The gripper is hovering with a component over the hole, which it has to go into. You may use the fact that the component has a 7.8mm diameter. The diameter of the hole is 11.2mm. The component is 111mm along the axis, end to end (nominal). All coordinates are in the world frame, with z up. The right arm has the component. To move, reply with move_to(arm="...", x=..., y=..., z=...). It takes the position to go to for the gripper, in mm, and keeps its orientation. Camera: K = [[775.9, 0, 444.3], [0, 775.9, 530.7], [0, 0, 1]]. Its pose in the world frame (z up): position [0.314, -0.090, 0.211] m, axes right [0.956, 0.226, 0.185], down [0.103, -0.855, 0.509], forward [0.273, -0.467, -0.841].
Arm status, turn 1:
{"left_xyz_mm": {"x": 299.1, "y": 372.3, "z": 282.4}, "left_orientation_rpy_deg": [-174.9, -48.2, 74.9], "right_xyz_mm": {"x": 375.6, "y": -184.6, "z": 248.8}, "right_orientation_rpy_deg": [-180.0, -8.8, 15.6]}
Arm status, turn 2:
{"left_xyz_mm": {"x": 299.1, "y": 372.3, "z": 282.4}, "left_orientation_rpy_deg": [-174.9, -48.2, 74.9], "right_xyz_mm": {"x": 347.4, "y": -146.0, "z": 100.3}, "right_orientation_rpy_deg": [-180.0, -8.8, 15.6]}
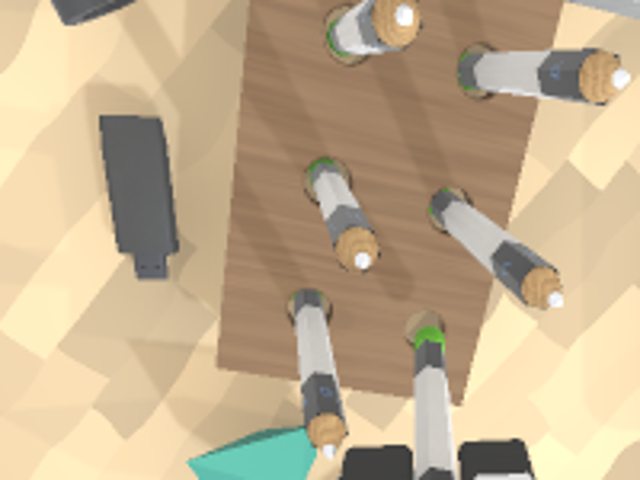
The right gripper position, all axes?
{"x": 347.4, "y": -146.0, "z": 100.3}

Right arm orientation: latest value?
[-180.0, -8.8, 15.6]
